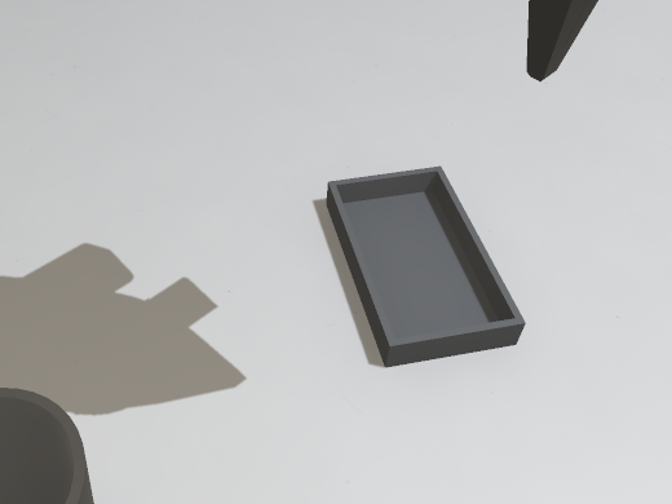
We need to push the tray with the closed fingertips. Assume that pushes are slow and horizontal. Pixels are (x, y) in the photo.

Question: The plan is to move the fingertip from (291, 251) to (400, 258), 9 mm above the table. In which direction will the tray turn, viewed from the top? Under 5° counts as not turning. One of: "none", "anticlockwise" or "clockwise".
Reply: none
